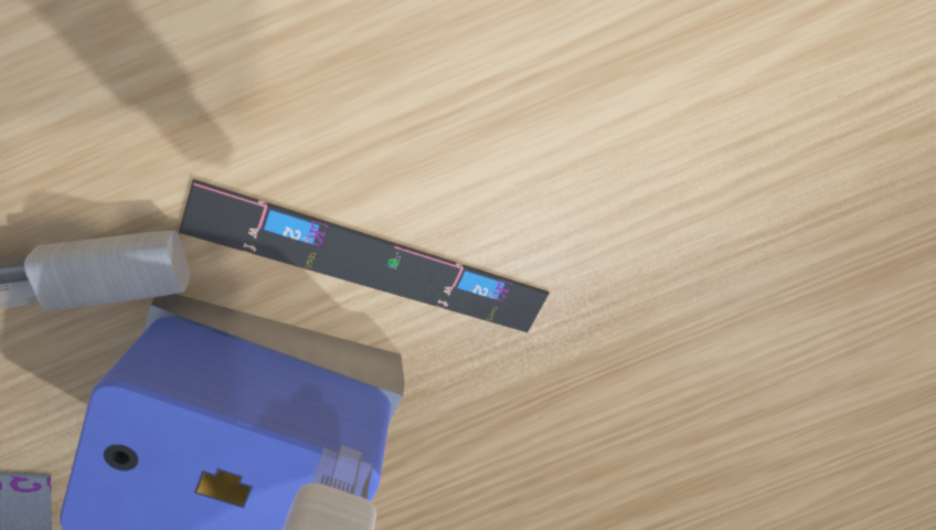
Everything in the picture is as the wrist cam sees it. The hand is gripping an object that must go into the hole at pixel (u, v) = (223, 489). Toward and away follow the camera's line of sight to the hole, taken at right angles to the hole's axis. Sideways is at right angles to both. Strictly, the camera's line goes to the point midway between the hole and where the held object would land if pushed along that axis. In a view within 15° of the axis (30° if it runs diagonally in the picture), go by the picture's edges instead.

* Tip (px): (343, 467)
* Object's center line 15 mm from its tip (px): (332, 512)
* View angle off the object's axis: 37°
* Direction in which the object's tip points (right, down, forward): [-0.04, -0.31, 0.95]
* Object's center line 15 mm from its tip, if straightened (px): (331, 519)
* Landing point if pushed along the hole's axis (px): (353, 427)
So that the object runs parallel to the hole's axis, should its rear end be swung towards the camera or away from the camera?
Away
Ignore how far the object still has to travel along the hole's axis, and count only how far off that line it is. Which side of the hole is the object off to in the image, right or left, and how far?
Right, 25.2 mm
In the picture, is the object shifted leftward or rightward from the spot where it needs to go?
It's shifted rightward.
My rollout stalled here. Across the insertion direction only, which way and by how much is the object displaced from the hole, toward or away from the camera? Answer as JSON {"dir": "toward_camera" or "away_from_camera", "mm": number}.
{"dir": "toward_camera", "mm": 31.1}
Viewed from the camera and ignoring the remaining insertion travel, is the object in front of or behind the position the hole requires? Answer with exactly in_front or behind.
in_front
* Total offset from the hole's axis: 40.1 mm
